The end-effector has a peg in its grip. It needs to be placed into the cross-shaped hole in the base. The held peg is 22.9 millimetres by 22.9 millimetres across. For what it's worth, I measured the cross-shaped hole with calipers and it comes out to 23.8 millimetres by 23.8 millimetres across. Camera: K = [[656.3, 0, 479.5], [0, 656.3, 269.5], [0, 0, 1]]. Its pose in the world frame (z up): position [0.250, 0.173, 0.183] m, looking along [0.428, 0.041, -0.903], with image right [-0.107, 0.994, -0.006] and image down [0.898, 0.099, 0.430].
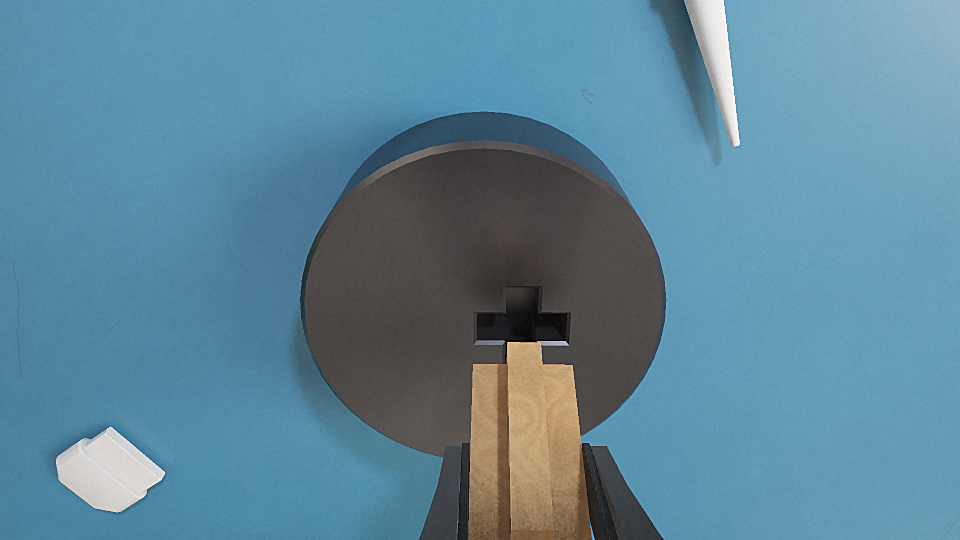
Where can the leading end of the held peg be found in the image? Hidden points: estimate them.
[522, 374]

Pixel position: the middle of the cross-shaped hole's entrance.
[521, 328]

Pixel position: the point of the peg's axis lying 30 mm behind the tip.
[526, 493]

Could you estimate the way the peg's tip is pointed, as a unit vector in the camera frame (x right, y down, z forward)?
[0.02, -0.68, 0.73]

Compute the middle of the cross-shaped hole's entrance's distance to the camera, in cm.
17.4 cm

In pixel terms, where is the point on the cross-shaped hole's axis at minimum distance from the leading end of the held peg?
[526, 376]

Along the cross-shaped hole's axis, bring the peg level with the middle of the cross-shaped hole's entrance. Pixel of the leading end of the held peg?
[517, 326]

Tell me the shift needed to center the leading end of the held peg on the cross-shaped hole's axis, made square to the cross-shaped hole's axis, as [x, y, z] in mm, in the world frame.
[0.5, 1.1, 0.0]

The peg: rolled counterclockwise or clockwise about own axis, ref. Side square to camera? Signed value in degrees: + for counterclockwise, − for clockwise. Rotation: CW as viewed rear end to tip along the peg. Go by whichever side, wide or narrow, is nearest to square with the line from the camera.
-4

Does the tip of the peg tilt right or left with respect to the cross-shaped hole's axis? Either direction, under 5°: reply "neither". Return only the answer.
neither

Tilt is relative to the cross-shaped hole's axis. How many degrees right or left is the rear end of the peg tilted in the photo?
2° left.

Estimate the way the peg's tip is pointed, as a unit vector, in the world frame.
[-0.30, -0.02, -0.95]

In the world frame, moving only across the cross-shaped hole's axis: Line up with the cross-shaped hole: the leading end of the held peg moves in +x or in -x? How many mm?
+x, 0.5 mm

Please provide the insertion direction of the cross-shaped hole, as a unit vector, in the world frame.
[0.00, 0.00, -1.00]

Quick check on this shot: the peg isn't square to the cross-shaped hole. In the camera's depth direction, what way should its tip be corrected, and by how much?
Away from the camera, 17°

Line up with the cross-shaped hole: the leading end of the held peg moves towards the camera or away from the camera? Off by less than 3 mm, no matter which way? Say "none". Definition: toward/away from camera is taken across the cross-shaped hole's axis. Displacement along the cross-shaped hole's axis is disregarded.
none

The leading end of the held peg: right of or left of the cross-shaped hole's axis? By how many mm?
left, 1.0 mm

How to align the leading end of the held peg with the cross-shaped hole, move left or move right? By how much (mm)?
right, 1.0 mm

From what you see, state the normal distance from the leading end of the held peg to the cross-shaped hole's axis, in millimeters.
1.3 mm
